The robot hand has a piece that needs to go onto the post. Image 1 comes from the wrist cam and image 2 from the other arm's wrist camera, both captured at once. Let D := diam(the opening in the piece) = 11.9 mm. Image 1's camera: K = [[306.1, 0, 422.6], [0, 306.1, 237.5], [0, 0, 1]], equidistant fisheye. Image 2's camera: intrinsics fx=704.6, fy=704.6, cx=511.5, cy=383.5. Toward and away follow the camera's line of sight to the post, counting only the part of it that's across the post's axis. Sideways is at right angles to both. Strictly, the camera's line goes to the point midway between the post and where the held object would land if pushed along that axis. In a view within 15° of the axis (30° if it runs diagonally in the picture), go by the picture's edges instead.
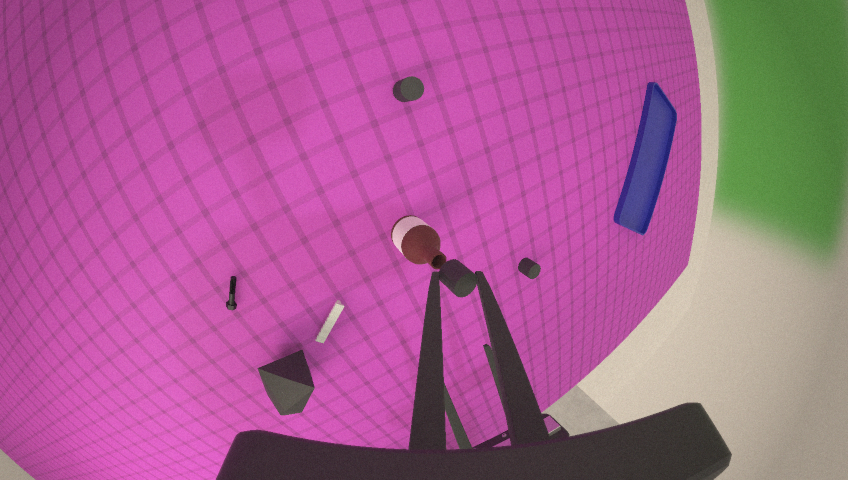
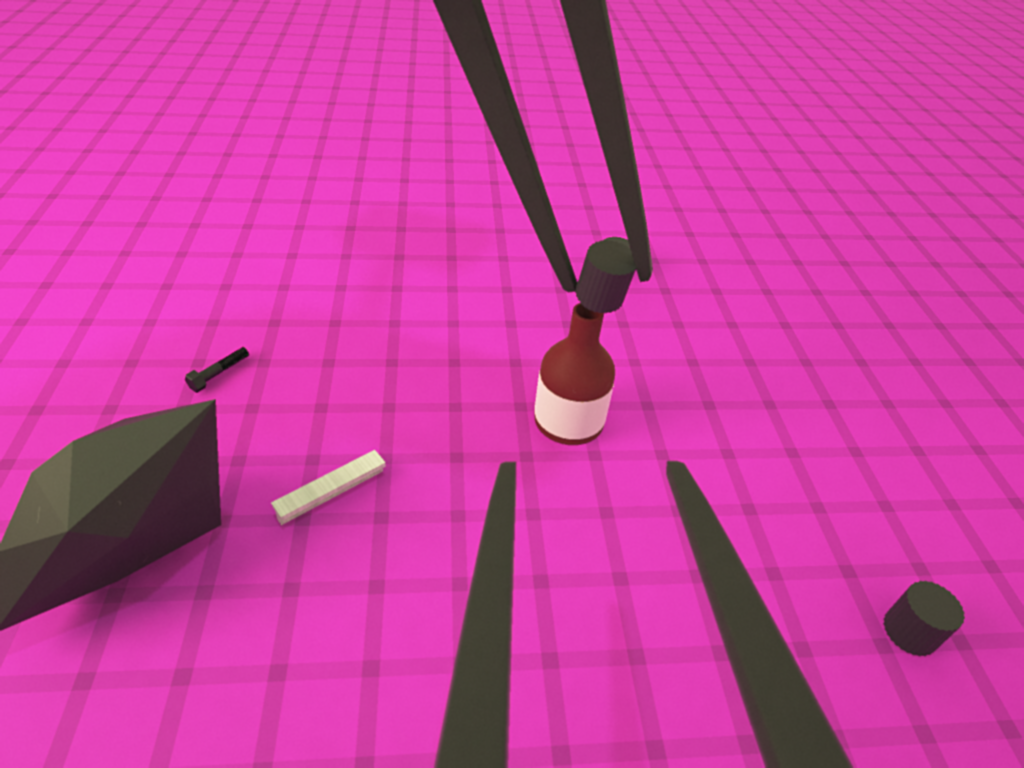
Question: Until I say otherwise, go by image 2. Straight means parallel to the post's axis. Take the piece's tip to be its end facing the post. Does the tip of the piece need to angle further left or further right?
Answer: Further right
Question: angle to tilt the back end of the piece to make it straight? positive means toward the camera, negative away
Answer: -6°
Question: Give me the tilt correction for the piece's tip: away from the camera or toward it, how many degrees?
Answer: Toward the camera, 6°
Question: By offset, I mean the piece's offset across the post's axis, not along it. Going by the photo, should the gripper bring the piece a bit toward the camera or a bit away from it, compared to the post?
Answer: A bit away from the camera, 3.2 mm.
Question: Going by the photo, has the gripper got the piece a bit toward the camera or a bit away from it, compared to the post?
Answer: A bit toward the camera, 3.2 mm.
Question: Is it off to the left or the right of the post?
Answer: right
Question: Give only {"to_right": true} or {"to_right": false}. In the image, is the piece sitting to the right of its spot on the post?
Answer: {"to_right": true}
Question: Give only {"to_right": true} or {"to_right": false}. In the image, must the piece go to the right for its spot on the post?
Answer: {"to_right": false}
